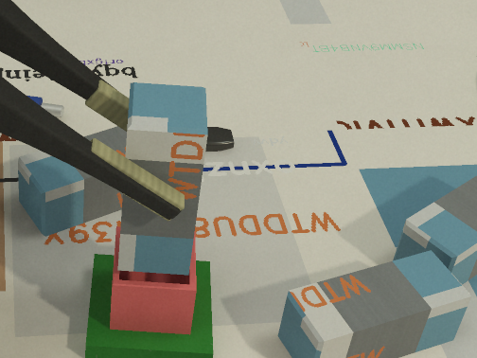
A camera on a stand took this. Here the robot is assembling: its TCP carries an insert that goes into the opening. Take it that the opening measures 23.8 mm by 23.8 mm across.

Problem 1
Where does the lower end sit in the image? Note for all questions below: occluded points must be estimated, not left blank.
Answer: (153, 249)
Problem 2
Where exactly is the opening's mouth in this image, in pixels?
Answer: (155, 256)
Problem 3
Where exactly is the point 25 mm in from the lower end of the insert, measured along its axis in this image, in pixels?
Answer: (159, 195)
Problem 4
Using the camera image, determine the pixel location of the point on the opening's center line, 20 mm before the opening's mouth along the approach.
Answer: (159, 214)
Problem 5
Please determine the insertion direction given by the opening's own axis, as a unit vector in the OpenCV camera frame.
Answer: [-0.04, 0.78, 0.63]
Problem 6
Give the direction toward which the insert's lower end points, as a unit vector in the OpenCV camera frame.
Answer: [-0.05, 0.78, 0.63]
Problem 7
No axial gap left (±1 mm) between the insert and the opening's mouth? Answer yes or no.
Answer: no
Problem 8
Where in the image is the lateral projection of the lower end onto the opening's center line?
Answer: (155, 248)
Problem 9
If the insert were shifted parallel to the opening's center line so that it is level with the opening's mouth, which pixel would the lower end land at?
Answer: (152, 258)
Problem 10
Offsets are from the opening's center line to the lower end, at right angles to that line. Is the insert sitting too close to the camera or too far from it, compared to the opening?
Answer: Too close
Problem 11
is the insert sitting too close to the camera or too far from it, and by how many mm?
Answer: too close to the camera, 1 mm
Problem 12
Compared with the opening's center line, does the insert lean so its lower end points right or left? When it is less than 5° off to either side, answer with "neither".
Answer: neither
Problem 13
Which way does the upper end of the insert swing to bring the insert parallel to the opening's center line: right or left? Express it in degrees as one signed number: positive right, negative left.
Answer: 0
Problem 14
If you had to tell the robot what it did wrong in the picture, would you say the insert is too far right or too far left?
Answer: I'd say it's too far left.
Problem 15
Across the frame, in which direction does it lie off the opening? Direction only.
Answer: left
